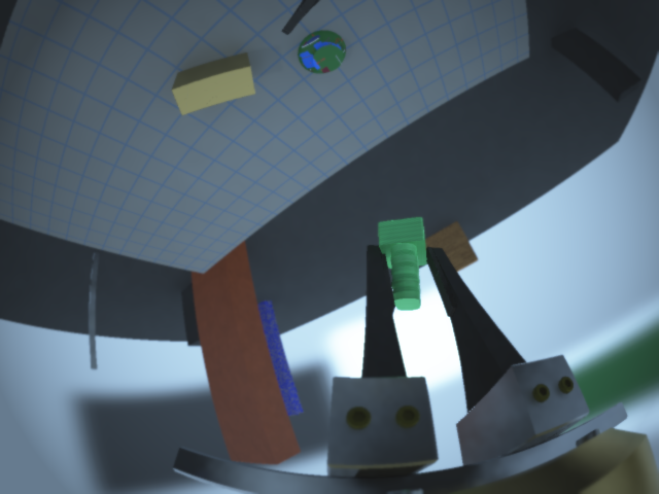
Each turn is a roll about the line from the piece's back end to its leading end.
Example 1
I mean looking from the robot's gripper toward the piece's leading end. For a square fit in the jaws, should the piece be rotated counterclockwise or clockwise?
Clockwise
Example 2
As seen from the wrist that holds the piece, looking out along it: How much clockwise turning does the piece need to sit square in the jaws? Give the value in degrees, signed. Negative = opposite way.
19
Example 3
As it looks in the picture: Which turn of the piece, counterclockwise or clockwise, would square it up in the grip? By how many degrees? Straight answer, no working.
Clockwise, 19 degrees
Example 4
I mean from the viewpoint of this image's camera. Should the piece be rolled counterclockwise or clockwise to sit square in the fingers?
Clockwise
